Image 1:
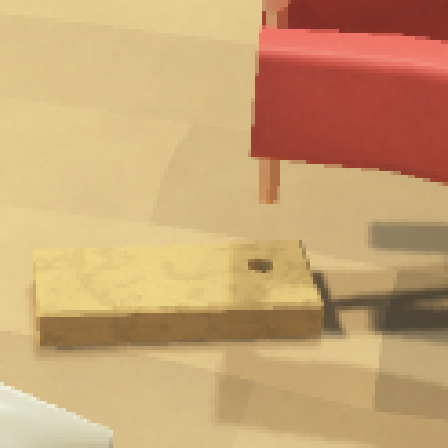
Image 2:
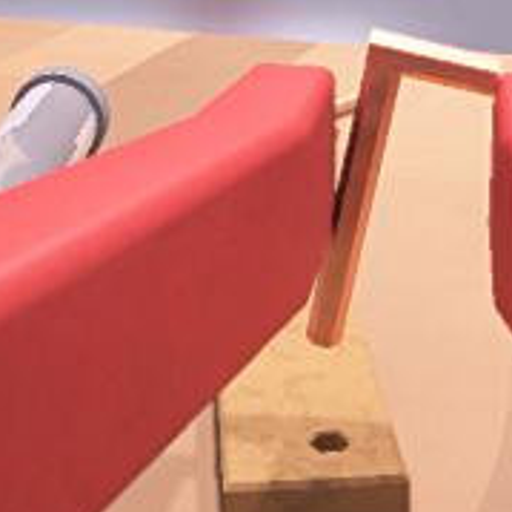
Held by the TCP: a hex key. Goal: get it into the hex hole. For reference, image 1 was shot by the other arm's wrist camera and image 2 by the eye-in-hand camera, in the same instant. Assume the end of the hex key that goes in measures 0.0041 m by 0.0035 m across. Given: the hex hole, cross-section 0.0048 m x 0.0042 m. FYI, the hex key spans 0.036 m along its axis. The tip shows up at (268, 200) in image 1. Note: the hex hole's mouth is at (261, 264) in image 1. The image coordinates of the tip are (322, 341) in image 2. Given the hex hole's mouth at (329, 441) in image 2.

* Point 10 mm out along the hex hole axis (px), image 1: (266, 214)
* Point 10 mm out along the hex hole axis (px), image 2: (328, 365)
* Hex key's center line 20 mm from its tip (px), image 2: (359, 174)
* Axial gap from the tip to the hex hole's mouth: 13.1 mm
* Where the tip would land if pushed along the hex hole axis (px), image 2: (324, 441)
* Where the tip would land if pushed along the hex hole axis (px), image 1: (261, 266)

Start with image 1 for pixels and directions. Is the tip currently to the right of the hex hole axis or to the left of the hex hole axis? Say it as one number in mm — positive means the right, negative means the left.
0.1

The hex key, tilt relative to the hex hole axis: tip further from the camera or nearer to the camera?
Nearer

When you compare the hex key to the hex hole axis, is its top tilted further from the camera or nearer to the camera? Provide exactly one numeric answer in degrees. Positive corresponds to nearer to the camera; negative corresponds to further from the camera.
-11

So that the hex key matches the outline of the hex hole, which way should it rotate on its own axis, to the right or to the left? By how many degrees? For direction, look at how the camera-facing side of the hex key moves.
Hard to tell from this view: probably between 1° left and 36° right. I'd look again from closer, or from another side.

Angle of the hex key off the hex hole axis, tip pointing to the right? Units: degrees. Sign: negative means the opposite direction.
3
